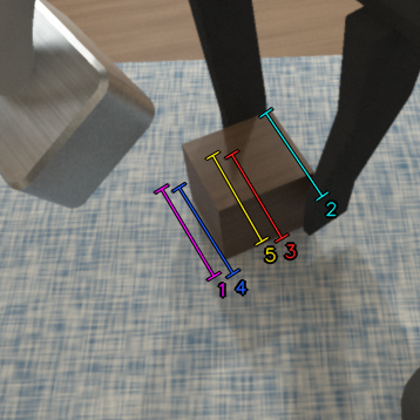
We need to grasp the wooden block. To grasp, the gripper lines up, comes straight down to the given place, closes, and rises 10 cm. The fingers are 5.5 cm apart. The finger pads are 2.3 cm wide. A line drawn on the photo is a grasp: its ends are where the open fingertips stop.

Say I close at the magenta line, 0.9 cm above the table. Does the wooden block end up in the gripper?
No
